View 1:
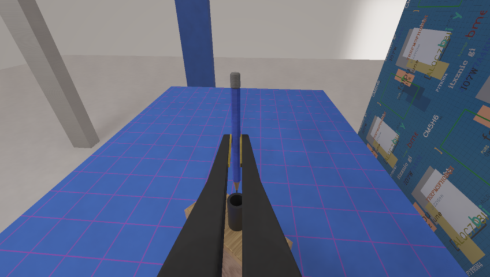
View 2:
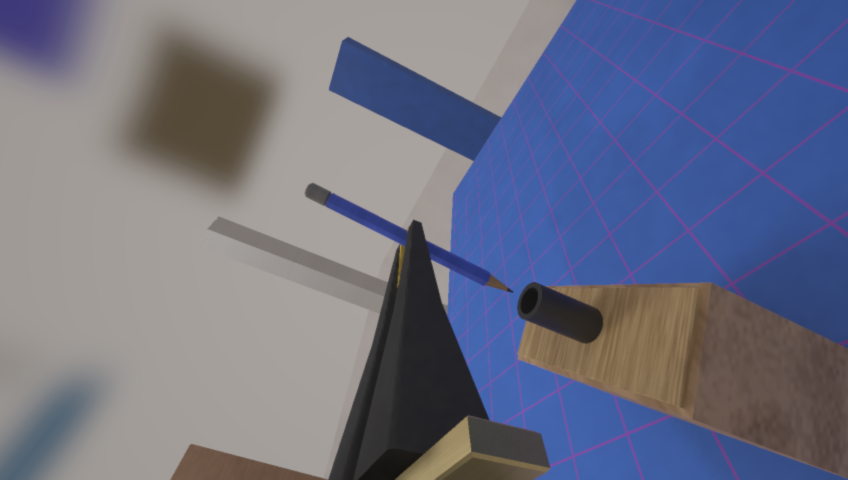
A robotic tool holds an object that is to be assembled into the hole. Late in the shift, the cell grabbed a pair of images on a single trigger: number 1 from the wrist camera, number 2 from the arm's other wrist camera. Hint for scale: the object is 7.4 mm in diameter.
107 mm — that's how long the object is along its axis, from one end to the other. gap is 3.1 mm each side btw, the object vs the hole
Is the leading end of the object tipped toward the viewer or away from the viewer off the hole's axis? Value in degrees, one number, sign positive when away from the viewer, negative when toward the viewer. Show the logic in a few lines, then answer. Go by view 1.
If it were straight, the object would be seen about 42° from end-on
It's seen about 48° from end-on
Its back end leans 48 - 42 = 6° away from the viewer, so its leading end points toward the viewer
Final answer: -6
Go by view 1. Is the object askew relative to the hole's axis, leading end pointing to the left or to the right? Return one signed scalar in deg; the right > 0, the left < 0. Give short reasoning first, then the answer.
Leading end at (236, 192)
50 mm back along its center line: (236, 145)
If it were straight, that would be at (235, 149)
The difference has a component of 0.2 px to the right
At about 1.24 px/mm, that's 0.2 / 1.24 = 0.2 mm
Its back end leans asin(0.2 / 50) = 0° that way
Final answer: 0
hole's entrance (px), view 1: (236, 200)
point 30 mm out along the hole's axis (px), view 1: (236, 177)
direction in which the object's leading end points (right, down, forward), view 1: [0.00, 0.90, 0.43]
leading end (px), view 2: (513, 292)
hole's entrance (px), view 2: (529, 300)
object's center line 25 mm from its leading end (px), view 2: (467, 269)
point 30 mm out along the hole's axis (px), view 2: (474, 278)
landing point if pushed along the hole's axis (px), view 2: (528, 298)
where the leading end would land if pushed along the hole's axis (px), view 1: (236, 199)
